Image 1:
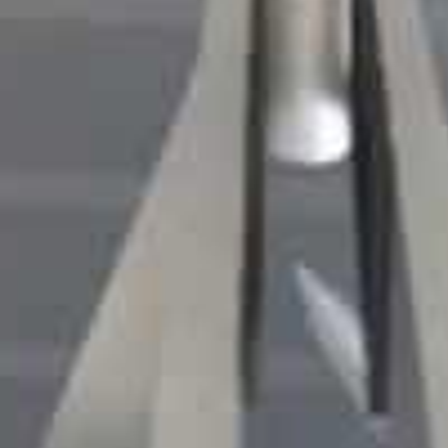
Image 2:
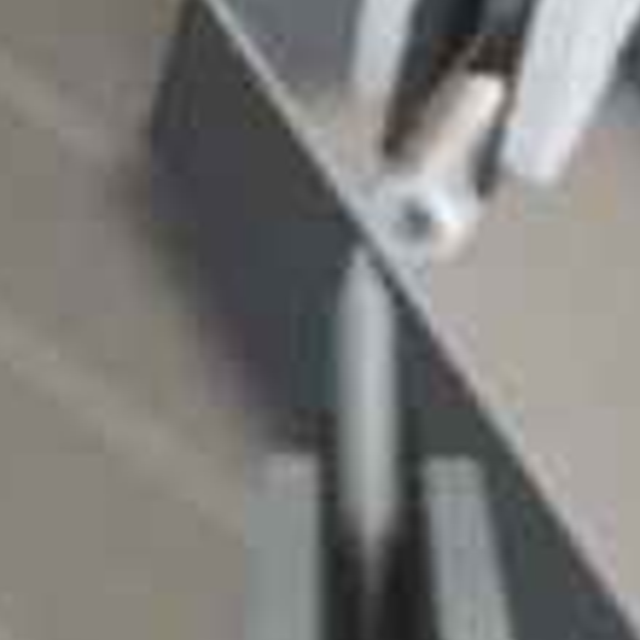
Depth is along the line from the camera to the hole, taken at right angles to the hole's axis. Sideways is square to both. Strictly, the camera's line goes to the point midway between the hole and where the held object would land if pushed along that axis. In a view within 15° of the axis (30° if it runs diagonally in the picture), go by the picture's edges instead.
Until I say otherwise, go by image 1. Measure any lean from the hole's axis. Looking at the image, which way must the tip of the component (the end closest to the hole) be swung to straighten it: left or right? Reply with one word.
right
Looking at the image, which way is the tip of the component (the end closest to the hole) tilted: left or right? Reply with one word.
left
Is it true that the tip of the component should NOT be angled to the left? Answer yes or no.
yes
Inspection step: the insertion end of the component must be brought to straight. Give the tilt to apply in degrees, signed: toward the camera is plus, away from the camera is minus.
-11.4°
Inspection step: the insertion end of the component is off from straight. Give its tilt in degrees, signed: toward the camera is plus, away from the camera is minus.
11.4°
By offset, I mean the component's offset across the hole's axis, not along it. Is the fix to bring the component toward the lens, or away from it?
Away from the lens, 4.5 mm.
